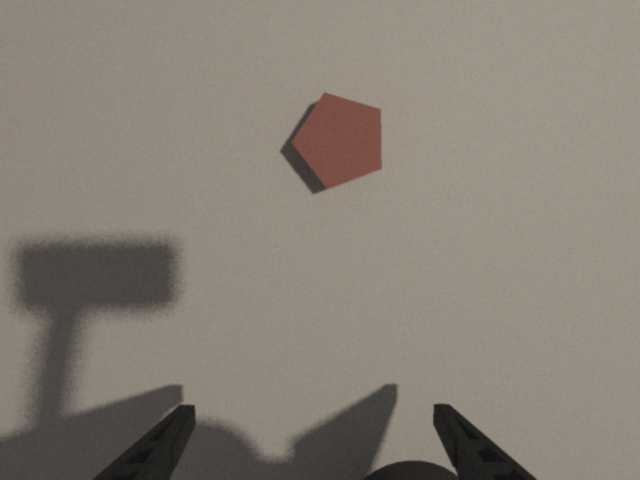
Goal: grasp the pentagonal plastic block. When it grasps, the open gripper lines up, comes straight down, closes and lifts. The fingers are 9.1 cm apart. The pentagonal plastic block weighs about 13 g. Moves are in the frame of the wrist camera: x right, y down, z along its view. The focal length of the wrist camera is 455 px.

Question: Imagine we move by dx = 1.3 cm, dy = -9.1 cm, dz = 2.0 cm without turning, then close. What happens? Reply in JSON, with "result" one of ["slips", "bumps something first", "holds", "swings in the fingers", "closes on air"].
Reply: {"result": "slips"}

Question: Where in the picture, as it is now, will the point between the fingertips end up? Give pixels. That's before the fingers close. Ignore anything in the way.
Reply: (346, 182)

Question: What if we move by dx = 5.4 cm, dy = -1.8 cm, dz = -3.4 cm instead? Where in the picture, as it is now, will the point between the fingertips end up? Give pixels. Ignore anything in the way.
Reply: (487, 397)

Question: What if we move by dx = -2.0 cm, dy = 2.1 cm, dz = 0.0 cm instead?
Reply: (263, 469)
